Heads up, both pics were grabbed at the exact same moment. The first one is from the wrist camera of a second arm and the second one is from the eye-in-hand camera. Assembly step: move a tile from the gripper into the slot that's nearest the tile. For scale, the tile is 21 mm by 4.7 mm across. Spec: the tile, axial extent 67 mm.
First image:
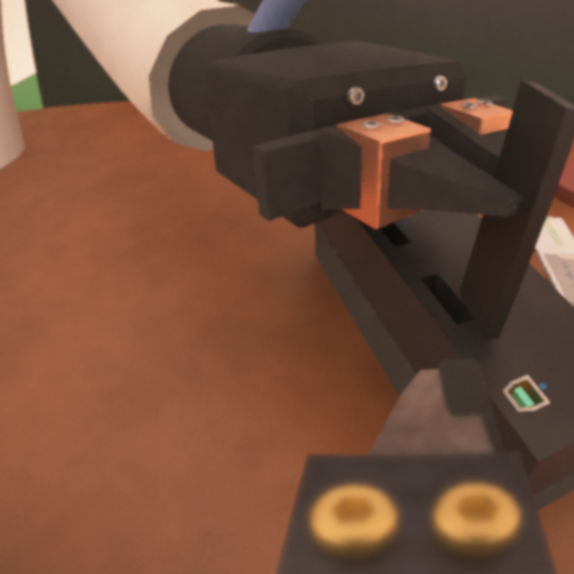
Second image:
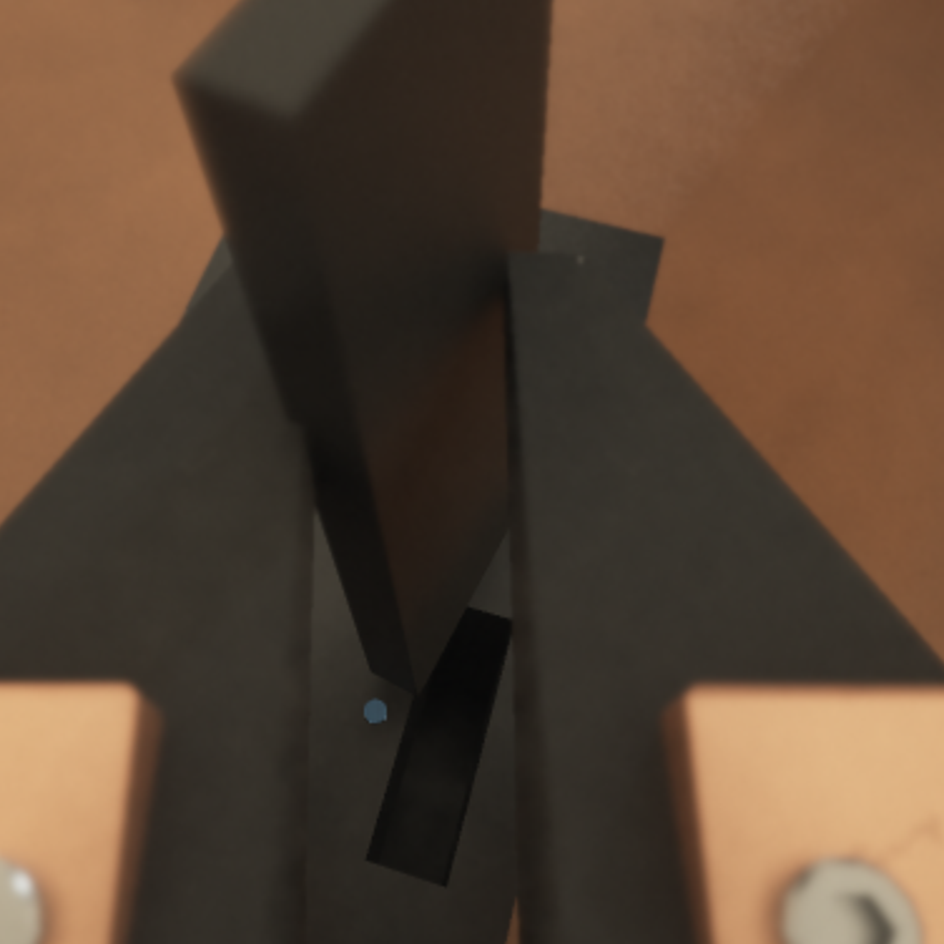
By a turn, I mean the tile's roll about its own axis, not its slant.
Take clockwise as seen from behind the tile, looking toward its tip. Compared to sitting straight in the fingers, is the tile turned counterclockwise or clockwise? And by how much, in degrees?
clockwise, 29°
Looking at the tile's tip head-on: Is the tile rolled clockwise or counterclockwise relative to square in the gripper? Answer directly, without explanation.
counterclockwise
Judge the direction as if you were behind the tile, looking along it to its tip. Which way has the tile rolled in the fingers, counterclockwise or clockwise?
clockwise
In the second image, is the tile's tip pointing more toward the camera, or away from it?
away
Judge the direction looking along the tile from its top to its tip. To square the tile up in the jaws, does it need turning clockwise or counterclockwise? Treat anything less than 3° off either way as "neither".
counterclockwise
